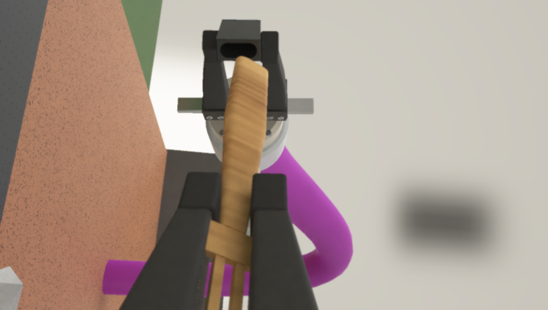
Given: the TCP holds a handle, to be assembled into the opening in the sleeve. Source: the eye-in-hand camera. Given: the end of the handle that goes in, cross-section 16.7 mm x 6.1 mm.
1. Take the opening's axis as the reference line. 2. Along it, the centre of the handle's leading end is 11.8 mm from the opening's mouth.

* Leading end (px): [252, 64]
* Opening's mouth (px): [238, 50]
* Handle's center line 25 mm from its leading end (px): [249, 87]
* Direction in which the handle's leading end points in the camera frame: [0.00, -0.57, 0.82]
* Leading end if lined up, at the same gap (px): [237, 58]
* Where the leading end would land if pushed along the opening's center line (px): [252, 56]

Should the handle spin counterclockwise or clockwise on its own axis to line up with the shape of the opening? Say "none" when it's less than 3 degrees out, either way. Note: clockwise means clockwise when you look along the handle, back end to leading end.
Counterclockwise

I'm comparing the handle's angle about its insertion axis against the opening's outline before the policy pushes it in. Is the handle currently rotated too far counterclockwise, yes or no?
No.

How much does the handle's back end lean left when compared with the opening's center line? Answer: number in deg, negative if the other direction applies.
1

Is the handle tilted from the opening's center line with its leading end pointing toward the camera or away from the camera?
Toward

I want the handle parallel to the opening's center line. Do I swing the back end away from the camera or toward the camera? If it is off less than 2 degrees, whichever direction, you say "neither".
Toward

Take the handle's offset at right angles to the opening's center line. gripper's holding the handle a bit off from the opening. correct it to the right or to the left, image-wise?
to the left

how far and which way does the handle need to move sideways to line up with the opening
7.2 mm left

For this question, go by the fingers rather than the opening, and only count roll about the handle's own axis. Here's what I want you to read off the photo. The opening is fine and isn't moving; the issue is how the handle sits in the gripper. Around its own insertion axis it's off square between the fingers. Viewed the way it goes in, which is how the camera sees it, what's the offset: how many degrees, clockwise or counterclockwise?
29 degrees clockwise

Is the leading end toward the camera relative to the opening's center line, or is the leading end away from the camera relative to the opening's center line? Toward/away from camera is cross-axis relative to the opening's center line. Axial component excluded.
Away
